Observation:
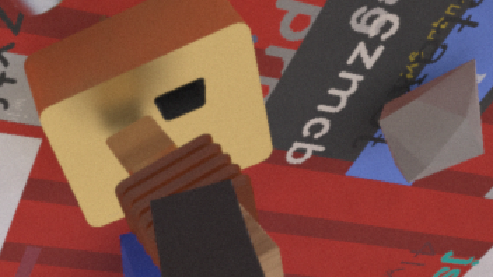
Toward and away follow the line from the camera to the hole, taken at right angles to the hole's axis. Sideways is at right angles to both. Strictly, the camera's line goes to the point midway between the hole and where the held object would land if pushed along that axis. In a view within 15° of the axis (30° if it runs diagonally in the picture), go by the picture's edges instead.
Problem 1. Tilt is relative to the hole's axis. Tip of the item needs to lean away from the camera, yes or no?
Yes
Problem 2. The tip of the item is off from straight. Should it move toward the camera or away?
away
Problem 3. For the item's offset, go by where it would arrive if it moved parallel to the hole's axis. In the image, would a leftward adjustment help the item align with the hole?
No
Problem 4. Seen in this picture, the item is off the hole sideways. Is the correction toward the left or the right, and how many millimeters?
Toward the right, 15 mm
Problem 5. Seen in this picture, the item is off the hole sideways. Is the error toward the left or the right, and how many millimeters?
Toward the left, 15 mm
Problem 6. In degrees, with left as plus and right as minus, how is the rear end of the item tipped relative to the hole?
-10°
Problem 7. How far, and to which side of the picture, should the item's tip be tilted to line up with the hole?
10° to the right
